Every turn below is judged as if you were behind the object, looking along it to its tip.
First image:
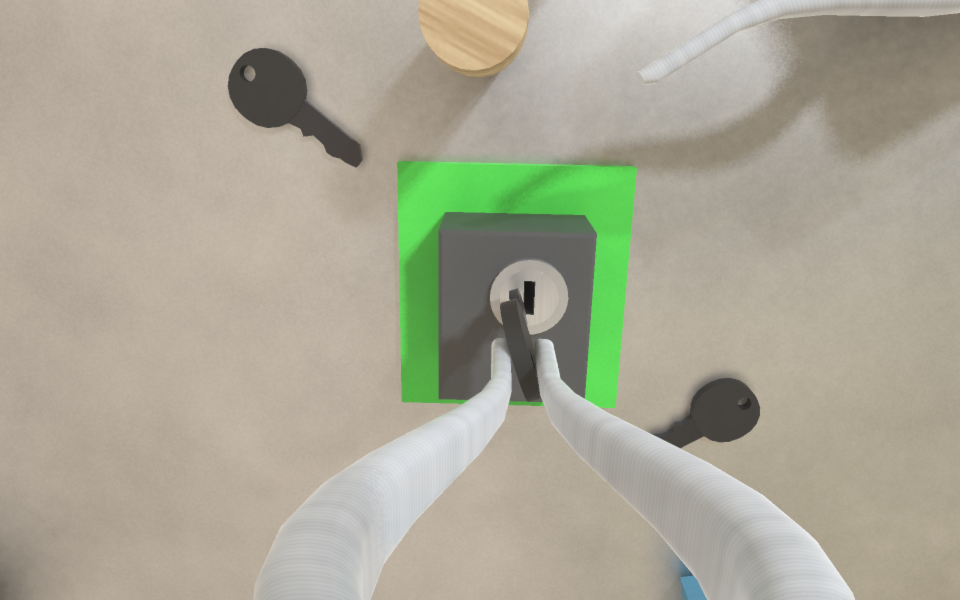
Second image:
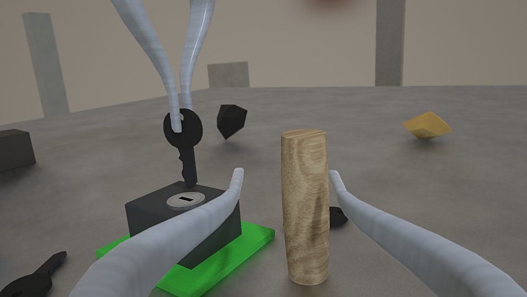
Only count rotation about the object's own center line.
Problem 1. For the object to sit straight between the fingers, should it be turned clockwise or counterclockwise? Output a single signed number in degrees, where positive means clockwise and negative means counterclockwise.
18.5

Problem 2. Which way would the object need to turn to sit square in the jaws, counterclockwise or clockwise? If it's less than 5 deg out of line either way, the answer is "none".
Clockwise
